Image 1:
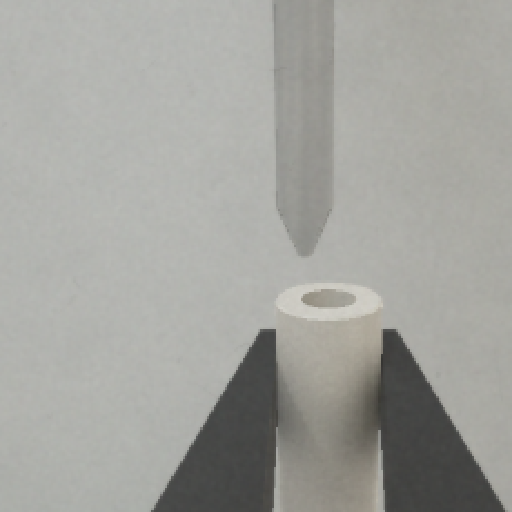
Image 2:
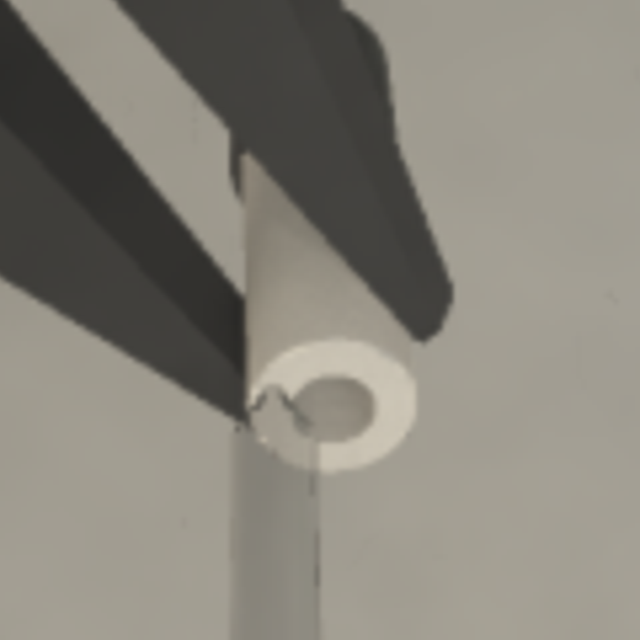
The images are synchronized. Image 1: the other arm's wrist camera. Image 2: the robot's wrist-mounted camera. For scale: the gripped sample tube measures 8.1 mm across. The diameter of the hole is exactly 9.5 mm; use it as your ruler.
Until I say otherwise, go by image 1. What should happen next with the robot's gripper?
Move the gripped sample tube 4 mm to the right and 13 mm further from the camera. Then slide it straight in.
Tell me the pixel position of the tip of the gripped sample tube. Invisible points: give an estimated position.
(304, 255)
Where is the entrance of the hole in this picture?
(328, 298)
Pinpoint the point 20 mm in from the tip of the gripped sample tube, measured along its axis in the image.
(304, 117)
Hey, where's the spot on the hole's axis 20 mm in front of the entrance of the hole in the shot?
(328, 181)
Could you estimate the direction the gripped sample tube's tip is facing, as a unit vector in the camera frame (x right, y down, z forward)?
[-0.01, 0.94, 0.34]
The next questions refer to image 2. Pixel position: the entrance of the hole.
(333, 410)
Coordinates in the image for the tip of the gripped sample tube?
(273, 392)
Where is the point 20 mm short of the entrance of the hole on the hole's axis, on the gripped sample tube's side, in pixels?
(343, 540)
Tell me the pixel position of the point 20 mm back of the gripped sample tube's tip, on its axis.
(274, 531)
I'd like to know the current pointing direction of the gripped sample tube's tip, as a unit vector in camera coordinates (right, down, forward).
[-0.02, -0.77, 0.64]
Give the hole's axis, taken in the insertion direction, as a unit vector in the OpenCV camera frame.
[-0.04, -0.78, 0.63]
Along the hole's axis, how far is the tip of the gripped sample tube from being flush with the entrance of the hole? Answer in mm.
12 mm
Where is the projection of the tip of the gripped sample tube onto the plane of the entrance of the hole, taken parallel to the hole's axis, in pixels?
(270, 318)
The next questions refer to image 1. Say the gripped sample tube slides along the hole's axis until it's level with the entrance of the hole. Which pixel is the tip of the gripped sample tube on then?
(305, 328)
